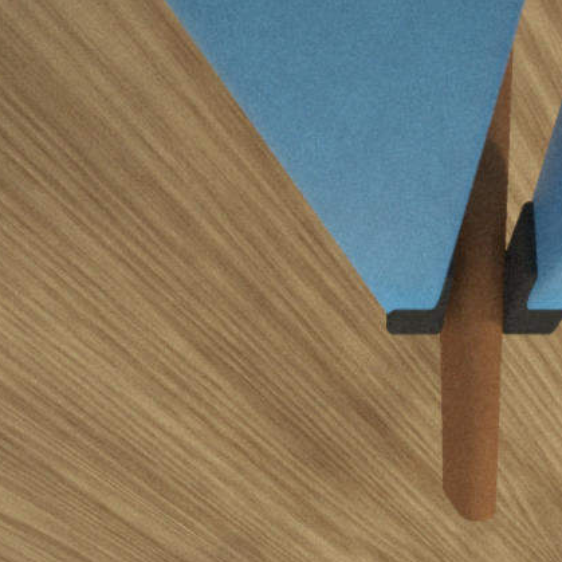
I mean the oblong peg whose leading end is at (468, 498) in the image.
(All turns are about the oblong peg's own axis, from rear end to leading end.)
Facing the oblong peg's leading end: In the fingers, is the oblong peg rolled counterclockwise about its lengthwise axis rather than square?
no
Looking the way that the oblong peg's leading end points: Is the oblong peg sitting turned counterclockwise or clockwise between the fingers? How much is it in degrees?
counterclockwise, 18 deg
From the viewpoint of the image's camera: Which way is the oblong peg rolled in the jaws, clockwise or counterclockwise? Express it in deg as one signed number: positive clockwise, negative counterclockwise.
-18
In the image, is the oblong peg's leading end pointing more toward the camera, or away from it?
away
